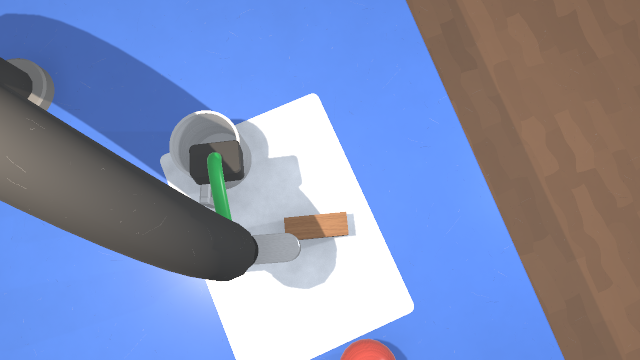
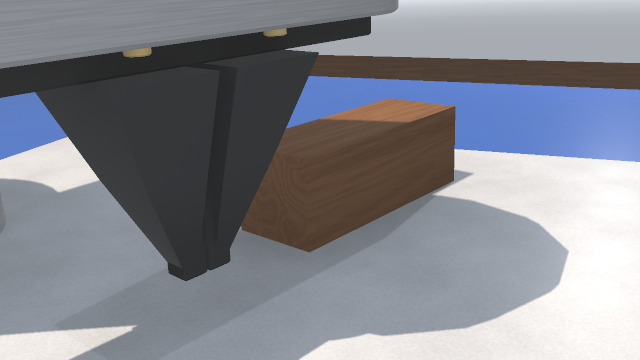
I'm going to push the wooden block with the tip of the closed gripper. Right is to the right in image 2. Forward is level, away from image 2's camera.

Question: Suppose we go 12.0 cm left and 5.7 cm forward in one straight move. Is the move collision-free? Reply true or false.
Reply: false
